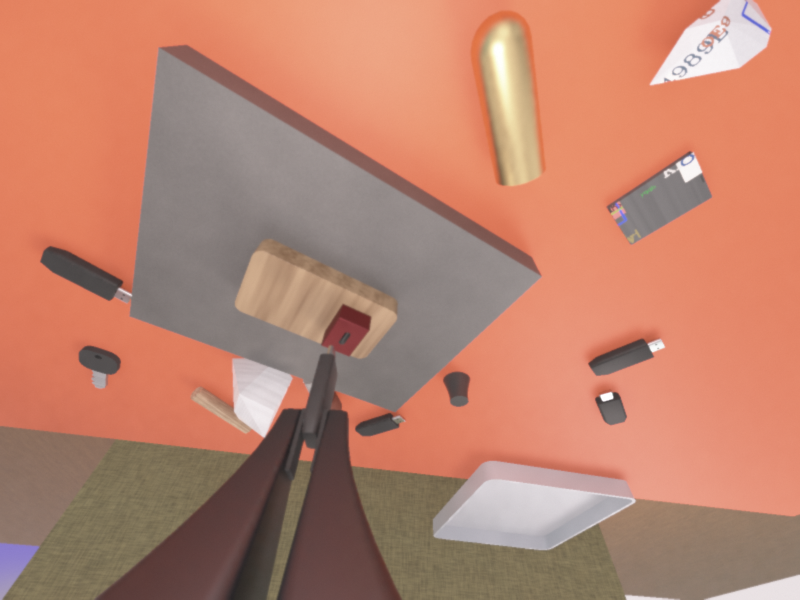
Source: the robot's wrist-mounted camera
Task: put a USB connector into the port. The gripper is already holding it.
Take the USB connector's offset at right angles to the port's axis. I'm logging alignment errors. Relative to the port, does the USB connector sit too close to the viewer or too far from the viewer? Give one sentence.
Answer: It sits too far from the viewer.
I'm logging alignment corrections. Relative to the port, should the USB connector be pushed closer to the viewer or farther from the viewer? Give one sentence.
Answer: It should be pushed closer to the viewer.
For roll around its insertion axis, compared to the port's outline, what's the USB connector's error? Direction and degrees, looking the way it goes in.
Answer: Counterclockwise 30°
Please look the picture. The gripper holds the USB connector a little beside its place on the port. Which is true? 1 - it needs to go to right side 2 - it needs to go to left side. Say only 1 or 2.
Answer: 1
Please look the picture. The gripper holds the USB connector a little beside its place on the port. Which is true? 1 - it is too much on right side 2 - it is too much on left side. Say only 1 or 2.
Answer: 2
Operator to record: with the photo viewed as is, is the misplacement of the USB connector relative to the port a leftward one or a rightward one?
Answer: Leftward
